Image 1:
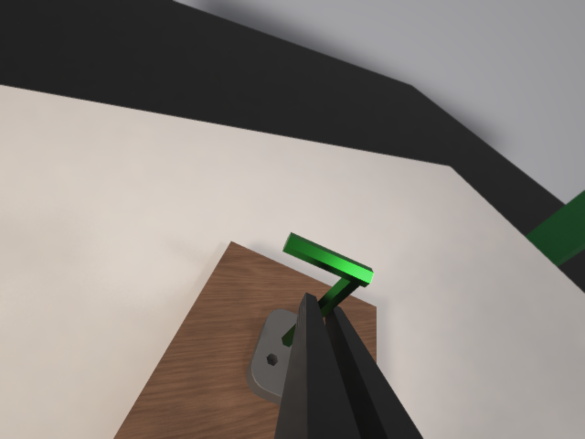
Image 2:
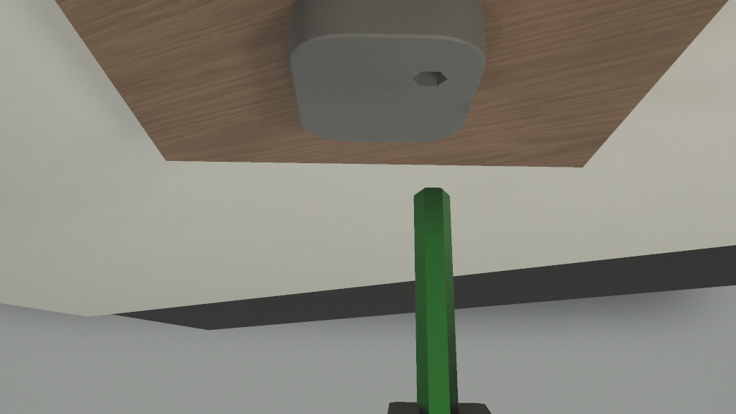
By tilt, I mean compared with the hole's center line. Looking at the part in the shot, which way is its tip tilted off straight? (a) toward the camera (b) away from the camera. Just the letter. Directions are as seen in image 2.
b
